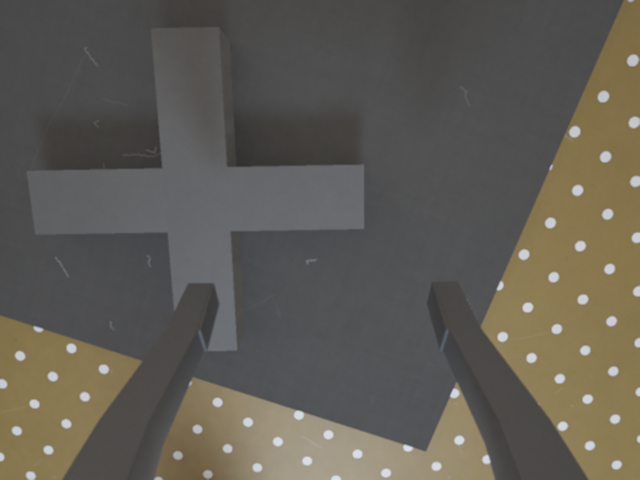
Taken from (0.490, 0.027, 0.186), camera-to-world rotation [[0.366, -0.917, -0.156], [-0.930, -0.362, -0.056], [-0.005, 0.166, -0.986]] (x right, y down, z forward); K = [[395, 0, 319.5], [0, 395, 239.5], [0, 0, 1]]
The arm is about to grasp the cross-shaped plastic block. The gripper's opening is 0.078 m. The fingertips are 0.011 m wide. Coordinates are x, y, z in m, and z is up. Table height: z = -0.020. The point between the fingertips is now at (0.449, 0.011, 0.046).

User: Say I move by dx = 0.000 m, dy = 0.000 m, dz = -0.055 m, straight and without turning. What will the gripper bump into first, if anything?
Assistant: The cross-shaped plastic block

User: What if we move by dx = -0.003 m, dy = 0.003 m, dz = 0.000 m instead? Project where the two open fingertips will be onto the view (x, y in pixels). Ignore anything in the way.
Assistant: (207, 299) and (418, 298)
